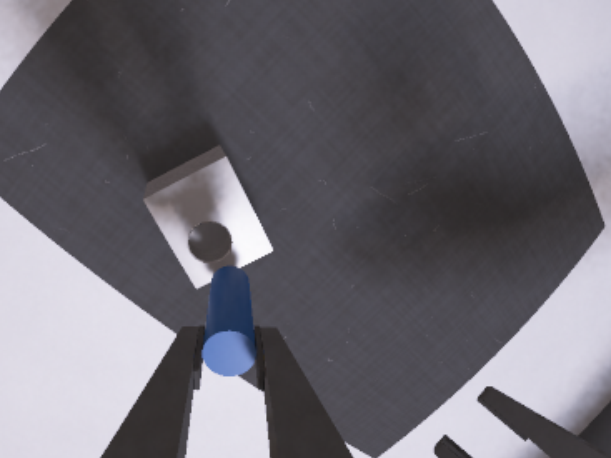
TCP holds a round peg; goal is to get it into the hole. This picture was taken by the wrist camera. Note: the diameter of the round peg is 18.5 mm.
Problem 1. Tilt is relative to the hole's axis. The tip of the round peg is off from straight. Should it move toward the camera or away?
toward
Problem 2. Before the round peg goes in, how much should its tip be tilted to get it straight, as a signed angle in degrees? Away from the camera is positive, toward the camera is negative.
-7°
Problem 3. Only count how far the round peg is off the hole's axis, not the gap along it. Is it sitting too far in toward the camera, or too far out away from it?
Too far out away from it
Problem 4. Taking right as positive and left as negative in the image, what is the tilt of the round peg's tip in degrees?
6°
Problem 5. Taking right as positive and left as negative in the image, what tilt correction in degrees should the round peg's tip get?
-6°
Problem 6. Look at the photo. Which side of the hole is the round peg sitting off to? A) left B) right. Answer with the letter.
B
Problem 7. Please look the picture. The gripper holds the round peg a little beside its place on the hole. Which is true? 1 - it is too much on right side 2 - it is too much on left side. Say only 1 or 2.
1
